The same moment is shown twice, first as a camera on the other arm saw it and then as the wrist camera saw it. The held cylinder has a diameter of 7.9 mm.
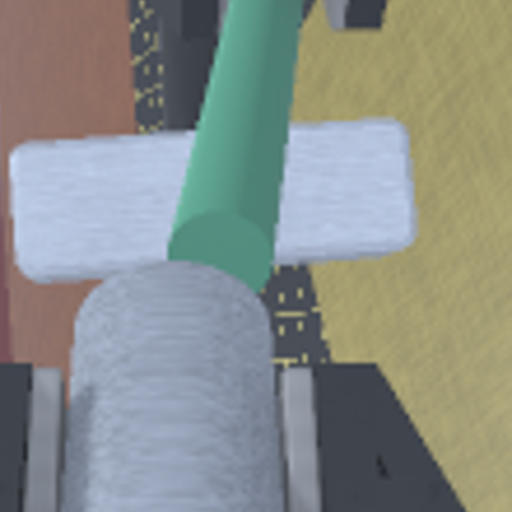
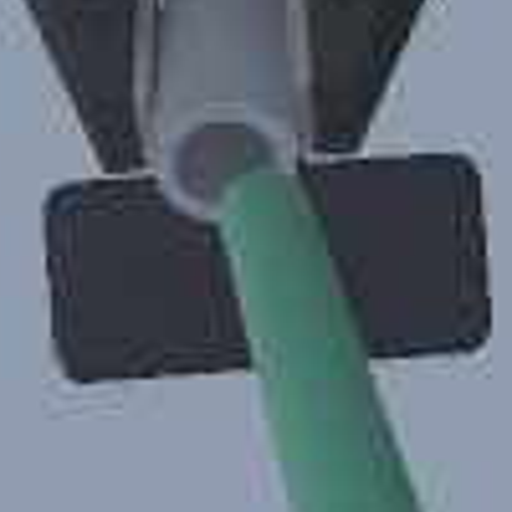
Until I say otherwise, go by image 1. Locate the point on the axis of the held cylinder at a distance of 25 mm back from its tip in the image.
[246, 115]
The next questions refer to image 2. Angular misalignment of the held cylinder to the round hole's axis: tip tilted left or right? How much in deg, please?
left, 6.4°
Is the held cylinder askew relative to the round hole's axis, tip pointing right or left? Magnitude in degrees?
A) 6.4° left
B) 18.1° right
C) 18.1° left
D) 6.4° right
A
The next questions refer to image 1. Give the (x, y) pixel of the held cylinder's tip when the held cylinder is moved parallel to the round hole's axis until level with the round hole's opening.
[223, 347]
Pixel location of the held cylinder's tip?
[219, 258]
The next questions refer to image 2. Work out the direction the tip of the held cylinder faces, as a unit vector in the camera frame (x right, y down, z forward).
[-0.20, -0.56, 0.80]
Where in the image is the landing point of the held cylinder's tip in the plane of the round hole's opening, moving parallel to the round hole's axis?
[261, 150]
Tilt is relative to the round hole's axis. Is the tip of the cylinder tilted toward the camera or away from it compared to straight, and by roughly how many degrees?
Away from the camera, 9.9°
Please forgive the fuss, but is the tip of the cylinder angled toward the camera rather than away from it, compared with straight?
No
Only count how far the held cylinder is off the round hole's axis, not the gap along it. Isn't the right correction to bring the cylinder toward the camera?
No
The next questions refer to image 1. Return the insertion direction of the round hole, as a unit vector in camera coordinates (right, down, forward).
[0.00, 0.63, -0.78]
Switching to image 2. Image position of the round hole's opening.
[224, 163]
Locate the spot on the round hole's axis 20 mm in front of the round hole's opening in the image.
[224, 300]
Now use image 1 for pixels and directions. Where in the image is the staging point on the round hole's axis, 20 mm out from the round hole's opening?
[172, 160]
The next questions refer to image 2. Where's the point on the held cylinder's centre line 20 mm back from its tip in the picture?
[298, 324]
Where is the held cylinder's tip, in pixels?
[263, 210]
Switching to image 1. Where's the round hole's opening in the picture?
[172, 335]
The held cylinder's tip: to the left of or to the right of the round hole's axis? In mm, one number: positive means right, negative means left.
3.4
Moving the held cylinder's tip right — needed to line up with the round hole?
no
